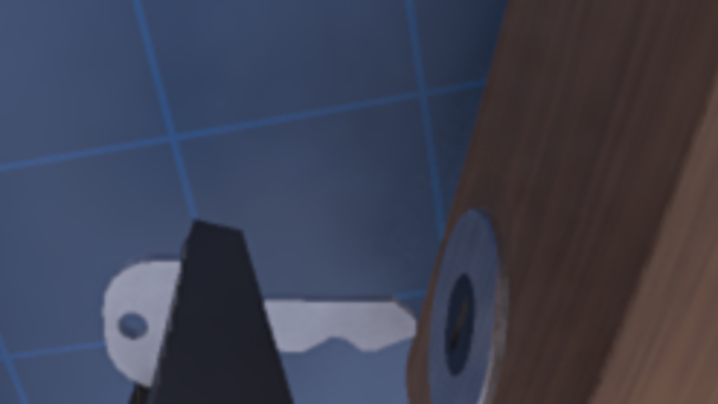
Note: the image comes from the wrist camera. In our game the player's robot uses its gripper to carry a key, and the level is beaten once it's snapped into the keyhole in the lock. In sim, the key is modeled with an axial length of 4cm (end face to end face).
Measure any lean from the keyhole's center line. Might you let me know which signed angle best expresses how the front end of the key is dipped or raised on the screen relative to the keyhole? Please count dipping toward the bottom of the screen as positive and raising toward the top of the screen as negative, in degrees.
-5°

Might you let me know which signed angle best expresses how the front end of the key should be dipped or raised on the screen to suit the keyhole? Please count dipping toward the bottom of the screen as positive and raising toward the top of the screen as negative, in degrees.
+5°

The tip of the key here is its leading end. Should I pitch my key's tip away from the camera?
Yes.

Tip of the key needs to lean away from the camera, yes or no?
Yes

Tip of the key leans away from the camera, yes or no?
No
